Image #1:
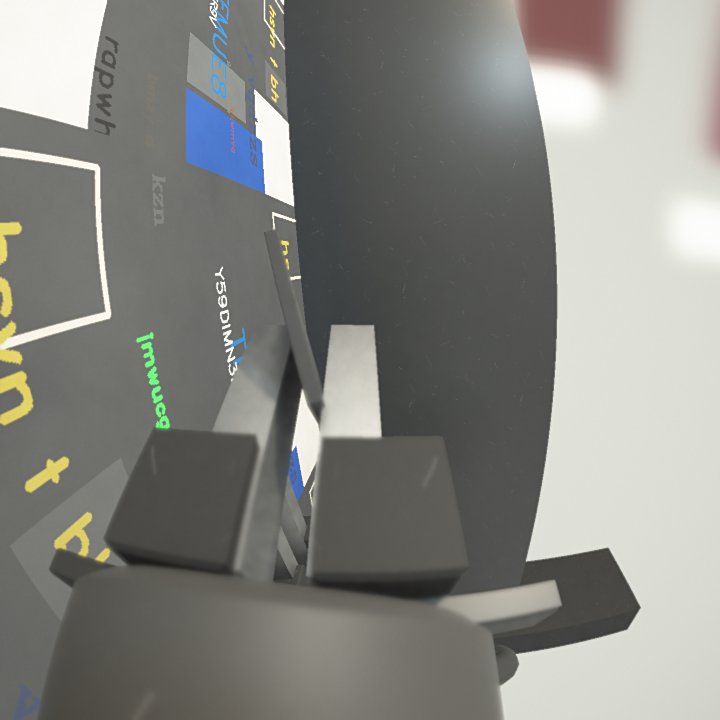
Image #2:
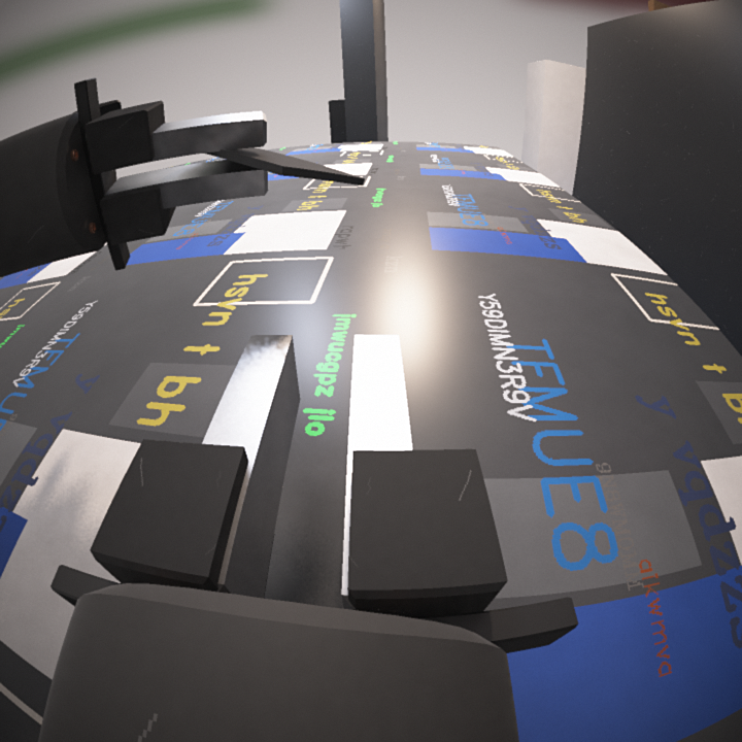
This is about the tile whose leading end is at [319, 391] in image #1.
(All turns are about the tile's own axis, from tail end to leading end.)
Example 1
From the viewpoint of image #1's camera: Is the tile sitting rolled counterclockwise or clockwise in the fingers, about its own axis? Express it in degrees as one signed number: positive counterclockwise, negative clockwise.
18
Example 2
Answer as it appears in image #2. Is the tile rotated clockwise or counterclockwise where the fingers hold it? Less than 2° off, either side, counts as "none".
clockwise
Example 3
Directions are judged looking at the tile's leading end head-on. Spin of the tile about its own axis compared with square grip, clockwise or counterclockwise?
clockwise
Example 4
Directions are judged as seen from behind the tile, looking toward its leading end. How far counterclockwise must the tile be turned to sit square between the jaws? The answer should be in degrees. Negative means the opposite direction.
-18
